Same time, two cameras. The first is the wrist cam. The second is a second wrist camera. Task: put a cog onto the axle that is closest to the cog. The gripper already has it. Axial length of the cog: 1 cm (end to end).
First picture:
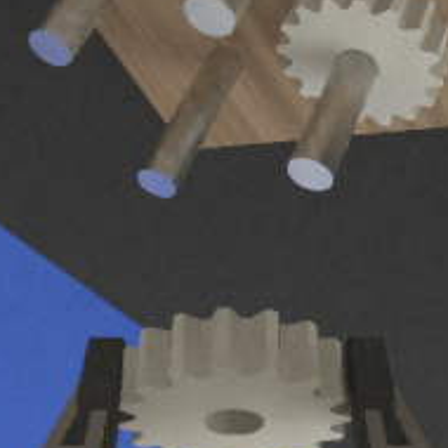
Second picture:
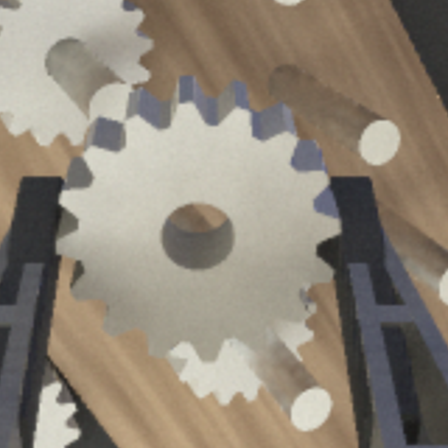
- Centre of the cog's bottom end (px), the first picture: [234, 366]
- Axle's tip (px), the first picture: [310, 174]
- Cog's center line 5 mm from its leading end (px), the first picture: [234, 395]
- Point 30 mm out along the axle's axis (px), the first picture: [253, 305]
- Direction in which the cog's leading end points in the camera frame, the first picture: [0.00, -0.74, 0.67]
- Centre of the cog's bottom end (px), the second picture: [197, 201]
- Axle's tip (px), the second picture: [114, 108]
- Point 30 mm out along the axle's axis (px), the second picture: [175, 171]
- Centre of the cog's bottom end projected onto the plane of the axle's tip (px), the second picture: [108, 107]
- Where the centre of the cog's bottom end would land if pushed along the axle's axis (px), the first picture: [315, 177]
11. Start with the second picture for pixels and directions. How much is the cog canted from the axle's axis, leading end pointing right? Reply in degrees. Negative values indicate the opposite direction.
22
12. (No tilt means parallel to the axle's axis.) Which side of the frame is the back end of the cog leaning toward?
Left
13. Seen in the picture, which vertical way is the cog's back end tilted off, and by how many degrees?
Down, 3°
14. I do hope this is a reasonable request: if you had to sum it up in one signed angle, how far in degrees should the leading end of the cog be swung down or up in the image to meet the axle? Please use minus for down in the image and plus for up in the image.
-3°
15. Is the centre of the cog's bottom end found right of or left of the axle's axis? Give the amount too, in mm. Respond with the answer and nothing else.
Left, 1.0 mm
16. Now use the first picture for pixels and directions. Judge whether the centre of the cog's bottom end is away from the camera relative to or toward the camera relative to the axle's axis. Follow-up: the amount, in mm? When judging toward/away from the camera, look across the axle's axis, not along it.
0.0 mm
